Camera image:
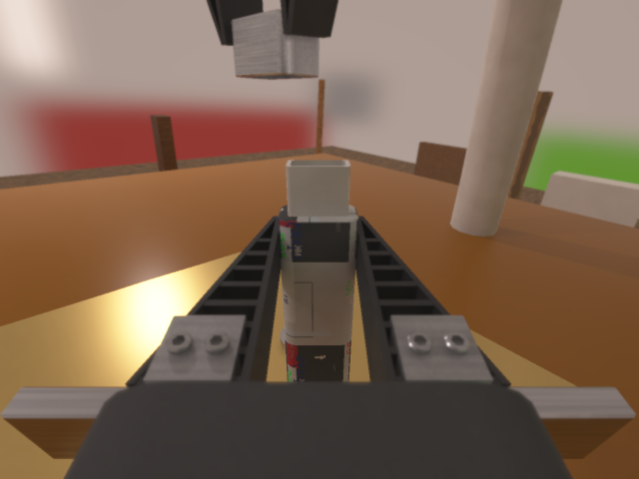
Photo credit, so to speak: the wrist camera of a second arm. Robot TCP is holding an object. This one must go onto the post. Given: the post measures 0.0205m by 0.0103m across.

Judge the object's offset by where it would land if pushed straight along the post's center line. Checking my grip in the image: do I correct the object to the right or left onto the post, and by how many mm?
Right, 12.5 mm
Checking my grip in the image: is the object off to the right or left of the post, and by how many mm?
Left, 12.5 mm
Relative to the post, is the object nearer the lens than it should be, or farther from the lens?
Farther
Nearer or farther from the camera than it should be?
farther
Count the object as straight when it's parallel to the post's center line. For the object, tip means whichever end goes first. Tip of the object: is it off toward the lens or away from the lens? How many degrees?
Toward the lens, 1.7°
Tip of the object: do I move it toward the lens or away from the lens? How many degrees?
Away from the lens, 1.7°
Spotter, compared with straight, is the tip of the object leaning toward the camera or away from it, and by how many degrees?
Toward the camera, 1.7°
